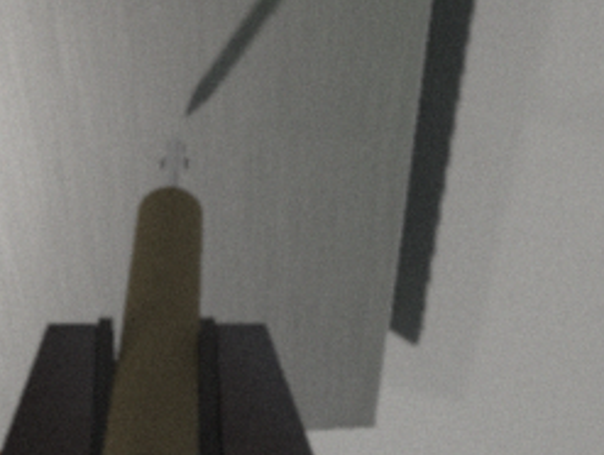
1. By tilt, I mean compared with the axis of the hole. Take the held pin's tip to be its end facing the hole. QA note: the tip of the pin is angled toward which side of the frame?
Right

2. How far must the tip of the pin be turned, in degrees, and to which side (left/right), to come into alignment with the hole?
3 degrees, left

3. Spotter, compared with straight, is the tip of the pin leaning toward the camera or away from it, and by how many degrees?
Away from the camera, 12°

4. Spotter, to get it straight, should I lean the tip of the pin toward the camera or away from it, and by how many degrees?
Toward the camera, 12°

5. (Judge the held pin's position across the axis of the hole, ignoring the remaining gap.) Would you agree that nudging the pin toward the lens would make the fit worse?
Yes

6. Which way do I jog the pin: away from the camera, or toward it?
away

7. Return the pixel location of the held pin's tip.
(176, 134)

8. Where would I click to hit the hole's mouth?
(174, 164)

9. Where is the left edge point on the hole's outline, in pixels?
(160, 165)

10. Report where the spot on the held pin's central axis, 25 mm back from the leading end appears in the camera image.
(168, 241)

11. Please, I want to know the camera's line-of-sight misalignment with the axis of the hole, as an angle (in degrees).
37

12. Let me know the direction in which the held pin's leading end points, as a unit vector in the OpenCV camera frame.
[0.05, -0.58, 0.82]

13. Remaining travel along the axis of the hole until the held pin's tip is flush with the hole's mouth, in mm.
1.7 mm

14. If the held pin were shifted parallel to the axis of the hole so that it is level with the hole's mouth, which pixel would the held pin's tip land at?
(176, 126)

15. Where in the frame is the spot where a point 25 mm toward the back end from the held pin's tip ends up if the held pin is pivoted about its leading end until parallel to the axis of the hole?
(185, 283)
